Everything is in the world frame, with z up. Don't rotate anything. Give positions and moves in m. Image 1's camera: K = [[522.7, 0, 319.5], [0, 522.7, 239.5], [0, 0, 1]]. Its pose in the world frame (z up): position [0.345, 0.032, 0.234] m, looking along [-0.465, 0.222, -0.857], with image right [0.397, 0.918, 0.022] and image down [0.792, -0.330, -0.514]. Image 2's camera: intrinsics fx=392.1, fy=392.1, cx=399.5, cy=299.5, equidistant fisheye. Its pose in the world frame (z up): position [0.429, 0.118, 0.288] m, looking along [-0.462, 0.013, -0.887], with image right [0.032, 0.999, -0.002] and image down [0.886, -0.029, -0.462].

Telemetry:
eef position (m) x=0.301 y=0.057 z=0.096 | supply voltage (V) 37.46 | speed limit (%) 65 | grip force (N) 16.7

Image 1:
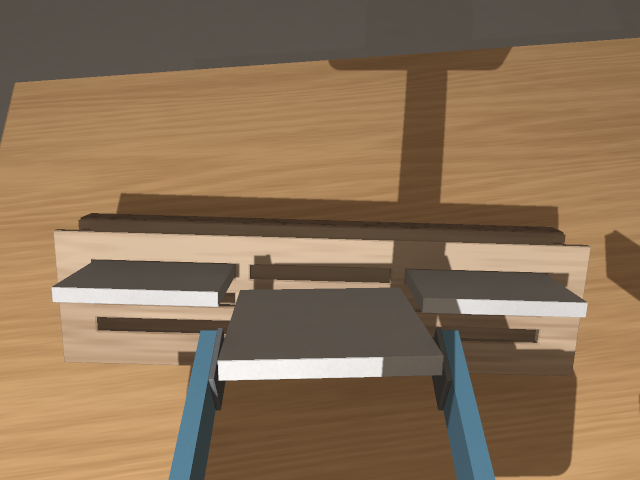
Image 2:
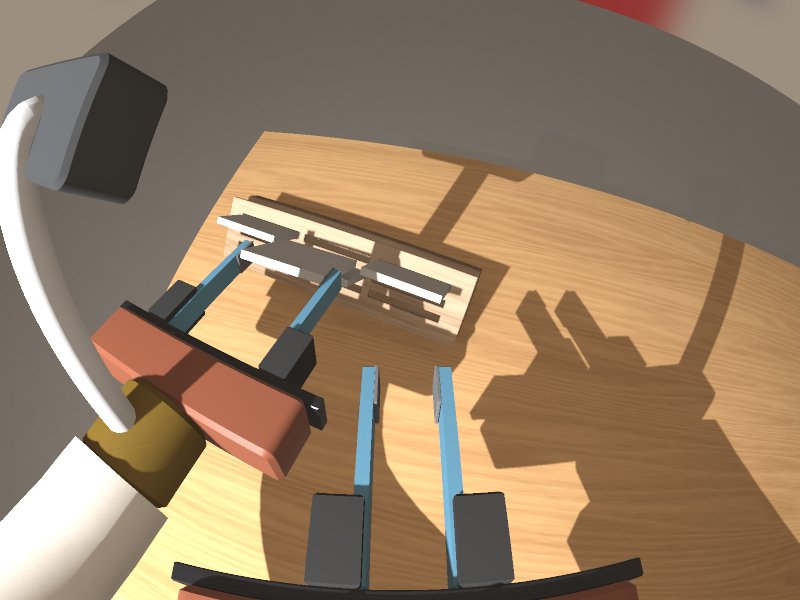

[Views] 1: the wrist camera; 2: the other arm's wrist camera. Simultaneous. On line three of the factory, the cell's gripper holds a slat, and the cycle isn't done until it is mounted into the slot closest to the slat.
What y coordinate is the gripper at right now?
0.057

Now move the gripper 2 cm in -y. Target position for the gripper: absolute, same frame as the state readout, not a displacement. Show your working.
Now at x=0.301 y=0.057 z=0.096
Move by x=0.000 y=-0.020 z=0.000
x: 0.301 + 0.000 = 0.301
y: 0.057 - 0.020 = 0.037
z: 0.096 + 0.000 = 0.096
Answer: x=0.301 y=0.037 z=0.096

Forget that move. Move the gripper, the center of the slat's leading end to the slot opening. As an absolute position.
x=0.284 y=0.065 z=0.077
